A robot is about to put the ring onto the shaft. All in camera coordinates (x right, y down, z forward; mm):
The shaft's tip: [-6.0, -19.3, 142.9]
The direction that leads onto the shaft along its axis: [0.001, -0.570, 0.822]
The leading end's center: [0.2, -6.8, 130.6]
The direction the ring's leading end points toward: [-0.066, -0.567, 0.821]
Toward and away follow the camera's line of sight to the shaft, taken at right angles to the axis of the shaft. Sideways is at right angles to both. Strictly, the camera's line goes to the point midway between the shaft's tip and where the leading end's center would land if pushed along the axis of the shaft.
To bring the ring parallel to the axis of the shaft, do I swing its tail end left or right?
left
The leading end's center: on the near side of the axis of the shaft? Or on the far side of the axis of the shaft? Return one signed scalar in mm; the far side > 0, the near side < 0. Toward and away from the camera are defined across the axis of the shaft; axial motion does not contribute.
3.0
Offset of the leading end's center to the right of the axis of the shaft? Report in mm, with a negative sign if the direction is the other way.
6.4
